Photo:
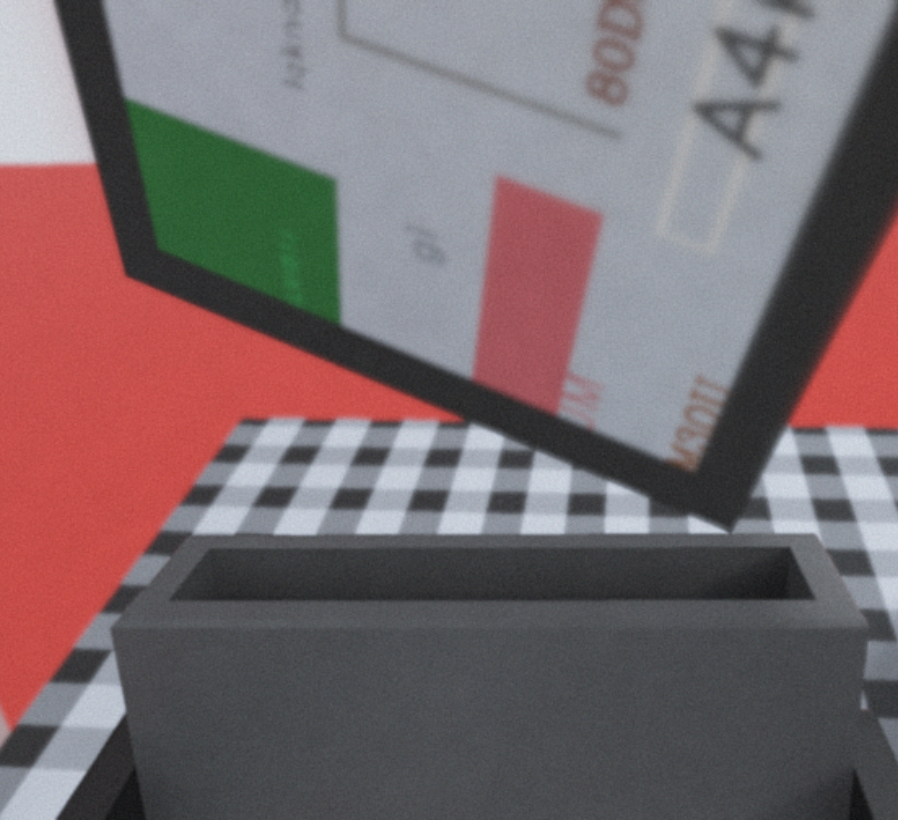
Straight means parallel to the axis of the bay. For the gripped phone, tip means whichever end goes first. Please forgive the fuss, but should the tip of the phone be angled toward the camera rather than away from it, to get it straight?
Yes

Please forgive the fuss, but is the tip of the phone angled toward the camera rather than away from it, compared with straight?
No

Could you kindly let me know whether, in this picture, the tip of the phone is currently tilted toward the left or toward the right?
The tip is tilted toward the left.

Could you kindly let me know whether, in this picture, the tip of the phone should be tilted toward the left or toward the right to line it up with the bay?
The tip should be tilted toward the right.

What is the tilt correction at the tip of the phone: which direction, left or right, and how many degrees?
Right, 5.8°

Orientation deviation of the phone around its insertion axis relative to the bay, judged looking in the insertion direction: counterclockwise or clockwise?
clockwise

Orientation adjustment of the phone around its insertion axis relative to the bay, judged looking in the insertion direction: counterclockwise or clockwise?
counterclockwise

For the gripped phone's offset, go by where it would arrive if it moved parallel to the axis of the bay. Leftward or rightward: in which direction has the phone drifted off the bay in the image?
Leftward

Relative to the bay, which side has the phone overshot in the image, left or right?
Left

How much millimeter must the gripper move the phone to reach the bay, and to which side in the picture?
3.6 mm to the right
